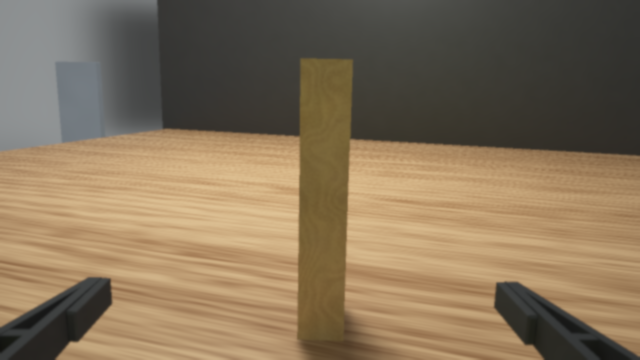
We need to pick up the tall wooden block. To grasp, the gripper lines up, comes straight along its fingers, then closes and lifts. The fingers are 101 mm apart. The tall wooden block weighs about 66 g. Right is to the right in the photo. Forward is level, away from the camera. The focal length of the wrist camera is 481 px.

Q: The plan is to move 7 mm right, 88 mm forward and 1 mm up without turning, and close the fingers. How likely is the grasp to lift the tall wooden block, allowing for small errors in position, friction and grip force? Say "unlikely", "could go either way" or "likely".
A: could go either way
